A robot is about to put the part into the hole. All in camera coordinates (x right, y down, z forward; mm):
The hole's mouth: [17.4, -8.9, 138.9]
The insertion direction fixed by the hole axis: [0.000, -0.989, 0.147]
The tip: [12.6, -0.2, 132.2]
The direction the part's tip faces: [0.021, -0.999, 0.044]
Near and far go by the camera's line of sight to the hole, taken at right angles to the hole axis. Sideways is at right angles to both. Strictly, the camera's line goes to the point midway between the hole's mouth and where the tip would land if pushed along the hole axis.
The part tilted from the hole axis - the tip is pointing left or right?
Right
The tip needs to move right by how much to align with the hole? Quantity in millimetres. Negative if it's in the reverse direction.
4.2
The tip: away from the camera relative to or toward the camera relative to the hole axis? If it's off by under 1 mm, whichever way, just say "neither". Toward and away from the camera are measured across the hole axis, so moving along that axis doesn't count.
Toward
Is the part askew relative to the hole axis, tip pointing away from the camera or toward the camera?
Toward
